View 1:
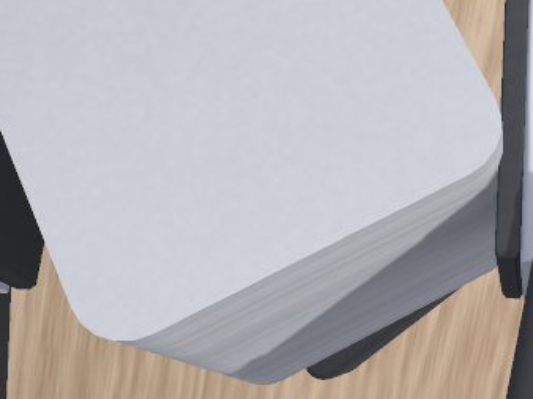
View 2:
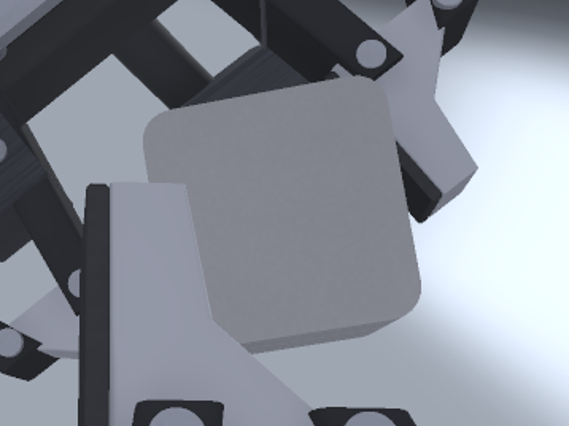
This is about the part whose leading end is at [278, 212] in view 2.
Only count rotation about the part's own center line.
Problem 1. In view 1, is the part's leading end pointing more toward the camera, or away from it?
Away
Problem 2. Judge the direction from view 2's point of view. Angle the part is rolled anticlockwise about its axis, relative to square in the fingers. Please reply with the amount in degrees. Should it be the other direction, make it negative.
-29
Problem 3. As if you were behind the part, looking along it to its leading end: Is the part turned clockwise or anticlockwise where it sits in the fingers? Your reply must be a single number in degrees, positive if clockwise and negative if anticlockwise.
-29
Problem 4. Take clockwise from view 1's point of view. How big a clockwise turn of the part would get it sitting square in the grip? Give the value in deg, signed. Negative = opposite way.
29
